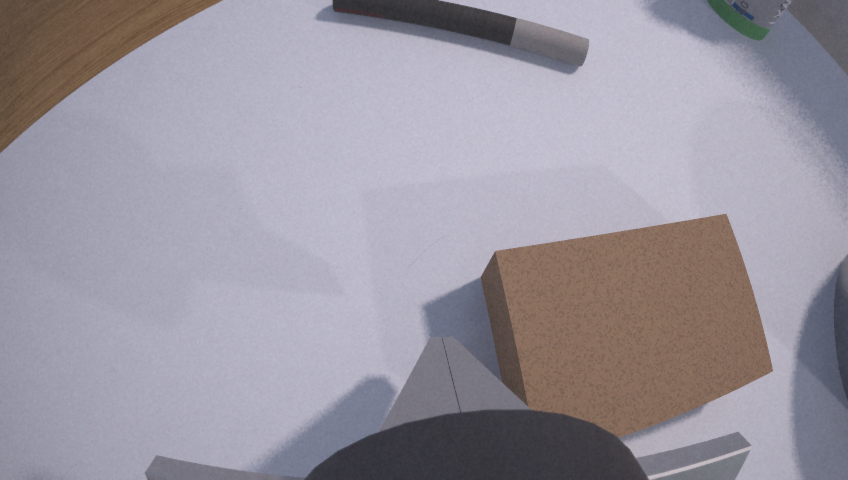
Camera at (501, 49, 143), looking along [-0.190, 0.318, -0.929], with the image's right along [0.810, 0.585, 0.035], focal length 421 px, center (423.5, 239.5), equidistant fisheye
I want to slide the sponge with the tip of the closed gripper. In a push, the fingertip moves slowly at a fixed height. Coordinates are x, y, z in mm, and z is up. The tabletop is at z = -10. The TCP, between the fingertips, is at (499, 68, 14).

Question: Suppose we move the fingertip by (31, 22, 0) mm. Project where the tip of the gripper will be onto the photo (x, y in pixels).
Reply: (559, 344)

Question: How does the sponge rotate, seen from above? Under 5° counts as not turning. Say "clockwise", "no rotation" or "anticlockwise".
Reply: no rotation

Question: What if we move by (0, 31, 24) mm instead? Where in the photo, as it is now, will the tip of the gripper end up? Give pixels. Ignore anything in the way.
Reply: (511, 244)

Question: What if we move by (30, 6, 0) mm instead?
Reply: (530, 384)

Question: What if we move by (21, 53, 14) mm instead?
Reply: (592, 239)
